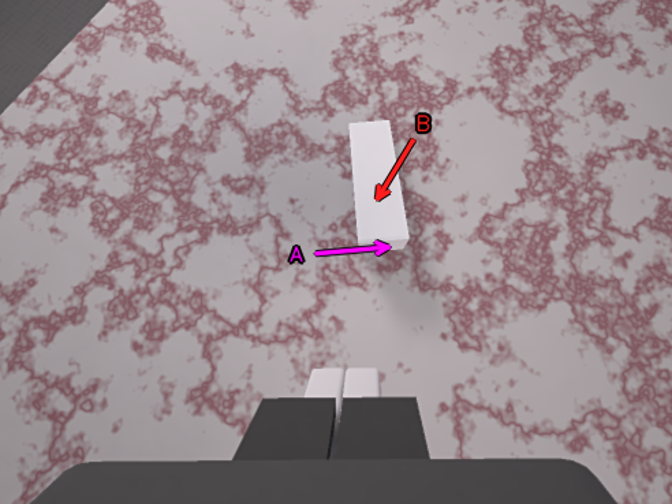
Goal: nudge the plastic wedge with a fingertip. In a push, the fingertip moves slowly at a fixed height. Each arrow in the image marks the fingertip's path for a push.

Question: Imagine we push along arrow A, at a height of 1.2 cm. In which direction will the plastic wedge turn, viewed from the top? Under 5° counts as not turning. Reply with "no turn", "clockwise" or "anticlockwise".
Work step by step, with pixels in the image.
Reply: The push goes from (316, 253) to (387, 247).
In the image, it goes mostly right.
The center of mass is at (377, 197).
The push's line passes below the center of mass.
Pushing right, below the center of mass, turns it counterclockwise.
Answer: anticlockwise
